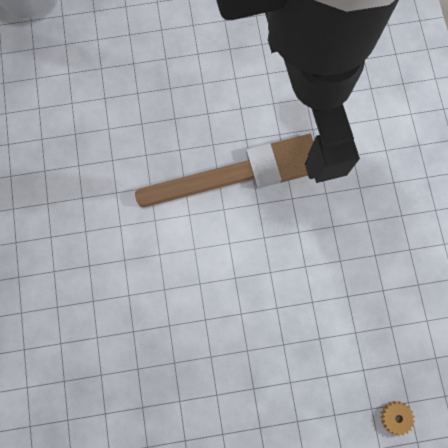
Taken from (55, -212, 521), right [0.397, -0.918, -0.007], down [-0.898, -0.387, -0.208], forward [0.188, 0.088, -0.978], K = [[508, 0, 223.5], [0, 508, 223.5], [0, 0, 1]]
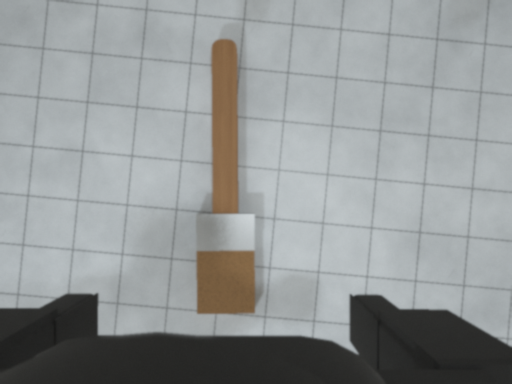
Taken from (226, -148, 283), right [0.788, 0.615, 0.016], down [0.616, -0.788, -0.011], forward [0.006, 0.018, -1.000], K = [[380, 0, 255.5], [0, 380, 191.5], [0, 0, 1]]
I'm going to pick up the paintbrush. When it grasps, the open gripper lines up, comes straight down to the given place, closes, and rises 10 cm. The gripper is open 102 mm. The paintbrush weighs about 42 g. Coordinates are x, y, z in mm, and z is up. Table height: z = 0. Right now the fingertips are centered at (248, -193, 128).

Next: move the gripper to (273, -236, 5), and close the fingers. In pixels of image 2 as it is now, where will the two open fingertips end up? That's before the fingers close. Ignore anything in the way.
(156, 330) and (296, 330)

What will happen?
The fingers miss it, and close on air.

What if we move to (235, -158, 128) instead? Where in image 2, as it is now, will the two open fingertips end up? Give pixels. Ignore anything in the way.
(127, 228) and (377, 230)

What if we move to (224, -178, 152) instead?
(42, 260) and (339, 262)

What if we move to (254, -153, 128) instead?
(174, 246) and (423, 248)

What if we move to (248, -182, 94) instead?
(140, 276) and (345, 277)

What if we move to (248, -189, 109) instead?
(121, 295) and (345, 295)

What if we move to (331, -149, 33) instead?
(297, 295) and (451, 296)

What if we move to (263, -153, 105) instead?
(197, 251) and (414, 253)

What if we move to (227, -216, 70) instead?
(85, 293) and (268, 294)
